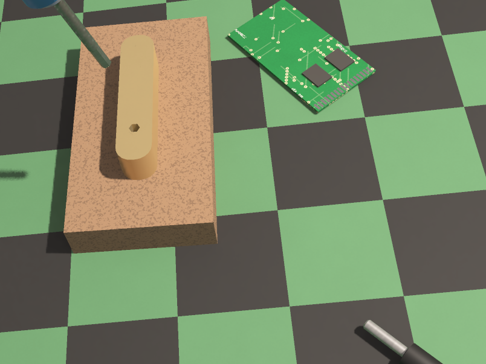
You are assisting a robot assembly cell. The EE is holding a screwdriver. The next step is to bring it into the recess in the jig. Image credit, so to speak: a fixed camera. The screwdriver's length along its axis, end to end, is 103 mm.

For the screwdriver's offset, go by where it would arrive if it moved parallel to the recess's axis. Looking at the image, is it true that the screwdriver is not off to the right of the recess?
Yes

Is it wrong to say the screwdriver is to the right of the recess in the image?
Yes

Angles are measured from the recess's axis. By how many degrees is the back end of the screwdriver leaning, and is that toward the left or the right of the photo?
16°, toward the left.

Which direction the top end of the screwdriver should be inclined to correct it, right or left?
It should be inclined to the right.

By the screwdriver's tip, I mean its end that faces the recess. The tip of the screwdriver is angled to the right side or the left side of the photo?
It is angled to the right side.

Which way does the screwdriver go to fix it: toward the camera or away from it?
Away from the camera, 4.1 mm.

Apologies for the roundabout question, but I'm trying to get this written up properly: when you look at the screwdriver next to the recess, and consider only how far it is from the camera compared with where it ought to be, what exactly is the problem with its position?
It's too close to the camera

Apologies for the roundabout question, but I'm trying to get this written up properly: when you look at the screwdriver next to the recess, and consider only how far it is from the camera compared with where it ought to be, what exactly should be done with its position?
Move it farther from the camera
